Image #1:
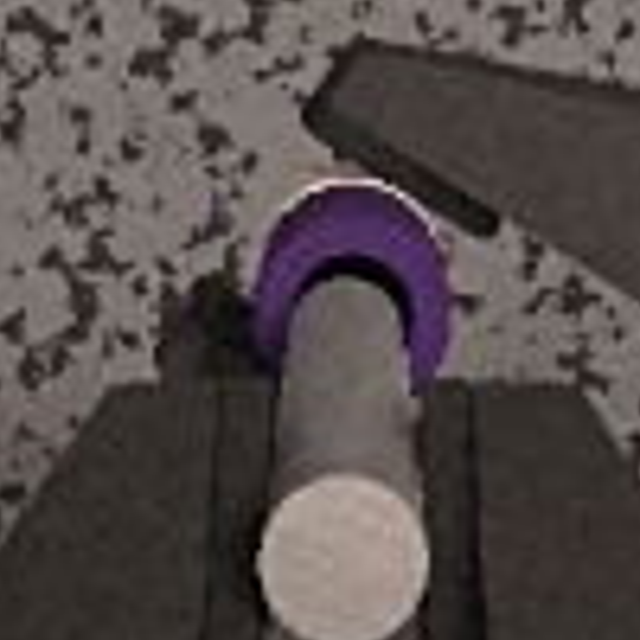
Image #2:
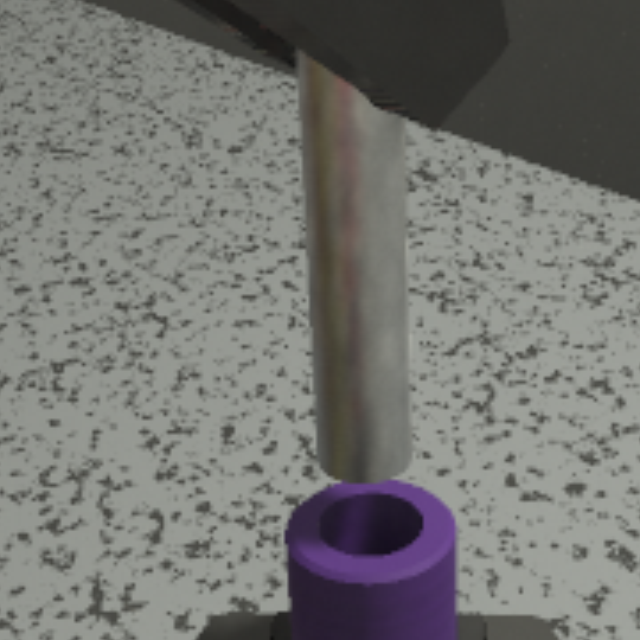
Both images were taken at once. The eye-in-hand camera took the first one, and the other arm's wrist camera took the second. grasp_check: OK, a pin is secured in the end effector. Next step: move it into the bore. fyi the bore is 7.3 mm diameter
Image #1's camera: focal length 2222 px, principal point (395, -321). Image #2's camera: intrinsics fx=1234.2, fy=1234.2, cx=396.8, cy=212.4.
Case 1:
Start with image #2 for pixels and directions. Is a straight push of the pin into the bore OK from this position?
Yes. It's lined up and straight, so slide it straight in.
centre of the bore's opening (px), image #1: (352, 316)
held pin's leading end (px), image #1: (345, 336)
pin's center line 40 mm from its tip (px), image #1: (343, 558)
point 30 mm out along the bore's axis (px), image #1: (353, 453)
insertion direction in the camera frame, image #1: [-0.02, 0.08, 1.00]
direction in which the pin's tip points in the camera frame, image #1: [-0.02, 0.08, 1.00]
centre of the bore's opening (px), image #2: (370, 523)
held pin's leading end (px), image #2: (364, 457)
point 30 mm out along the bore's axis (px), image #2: (355, 102)
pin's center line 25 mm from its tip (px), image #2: (351, 98)
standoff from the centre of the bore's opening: 5 mm
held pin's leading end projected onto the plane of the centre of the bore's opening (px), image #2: (367, 521)
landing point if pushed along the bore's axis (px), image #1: (345, 317)
